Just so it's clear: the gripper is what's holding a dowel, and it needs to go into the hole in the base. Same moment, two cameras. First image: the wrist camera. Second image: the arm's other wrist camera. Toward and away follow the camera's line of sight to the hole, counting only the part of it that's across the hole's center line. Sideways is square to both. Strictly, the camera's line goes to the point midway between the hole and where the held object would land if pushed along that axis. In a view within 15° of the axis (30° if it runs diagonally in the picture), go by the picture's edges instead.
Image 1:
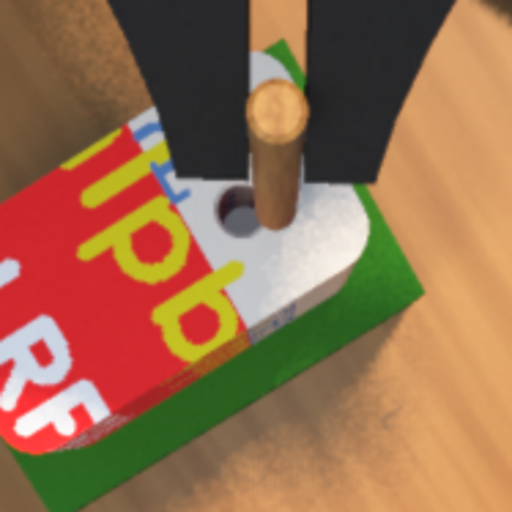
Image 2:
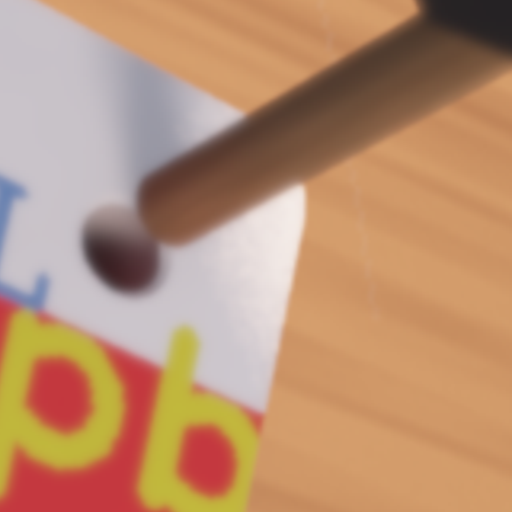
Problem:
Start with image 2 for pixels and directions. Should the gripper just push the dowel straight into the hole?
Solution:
No. Shift the dowel 0.5 mm down in the image and 3.2 mm towards the camera. Then slide it straight in.
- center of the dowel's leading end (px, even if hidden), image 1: x=275, y=209
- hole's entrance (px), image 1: x=241, y=209
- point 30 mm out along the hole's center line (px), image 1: x=234, y=158
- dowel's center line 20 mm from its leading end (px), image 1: x=276, y=178
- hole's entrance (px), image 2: x=125, y=246
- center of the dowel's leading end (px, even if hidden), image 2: x=165, y=211
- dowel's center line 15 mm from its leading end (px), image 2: x=321, y=123
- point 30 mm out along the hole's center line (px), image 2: x=462, y=57
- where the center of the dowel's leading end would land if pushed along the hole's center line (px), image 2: x=164, y=212
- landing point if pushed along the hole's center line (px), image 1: x=275, y=209
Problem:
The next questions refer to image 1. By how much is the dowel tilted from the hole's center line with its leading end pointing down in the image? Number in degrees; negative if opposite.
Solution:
0
